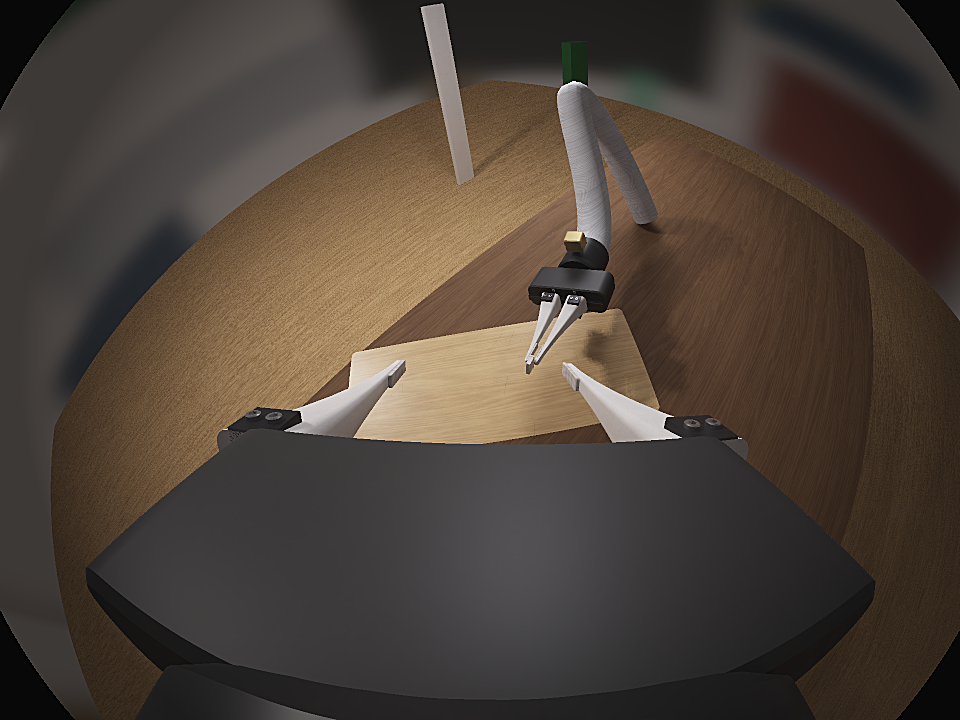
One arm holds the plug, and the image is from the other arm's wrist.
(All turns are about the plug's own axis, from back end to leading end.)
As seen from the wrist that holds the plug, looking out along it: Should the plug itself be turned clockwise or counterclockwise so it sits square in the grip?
clockwise

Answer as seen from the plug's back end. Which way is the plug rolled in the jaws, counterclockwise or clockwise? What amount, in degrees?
counterclockwise, 16°
